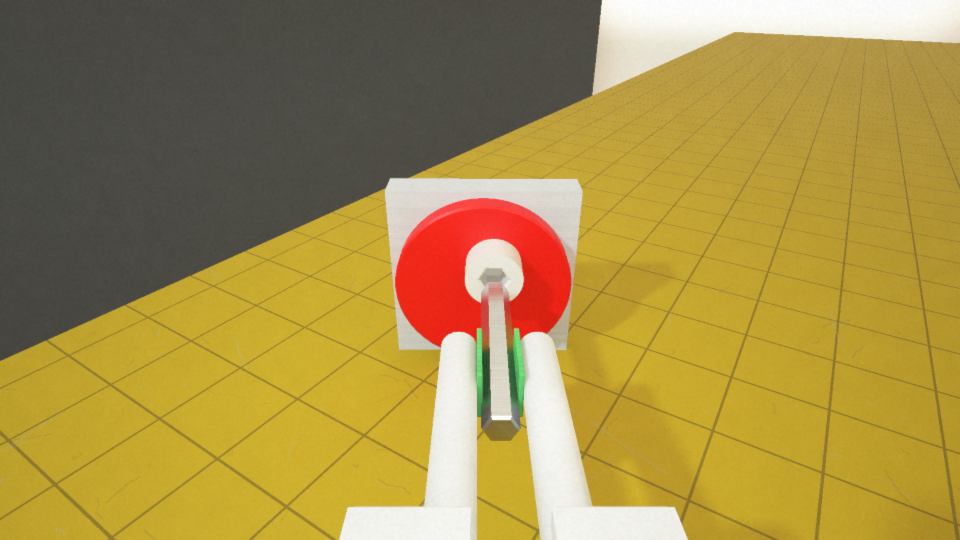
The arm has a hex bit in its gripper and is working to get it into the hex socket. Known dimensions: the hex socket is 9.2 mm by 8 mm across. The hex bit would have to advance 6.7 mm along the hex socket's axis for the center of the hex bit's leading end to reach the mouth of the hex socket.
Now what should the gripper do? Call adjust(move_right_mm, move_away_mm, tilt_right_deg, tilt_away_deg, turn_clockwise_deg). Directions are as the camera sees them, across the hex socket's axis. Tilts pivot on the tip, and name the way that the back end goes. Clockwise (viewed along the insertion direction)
adjust(-0.1, 0.0, 0, 0, 0)
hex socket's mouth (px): (494, 280)
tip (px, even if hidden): (495, 291)
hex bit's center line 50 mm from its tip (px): (500, 404)
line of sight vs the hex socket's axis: 30 degrees
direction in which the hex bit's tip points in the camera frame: [0.01, -0.50, 0.87]
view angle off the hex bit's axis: 31 degrees
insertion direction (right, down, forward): [0.01, -0.50, 0.86]
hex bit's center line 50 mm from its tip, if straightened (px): (499, 405)
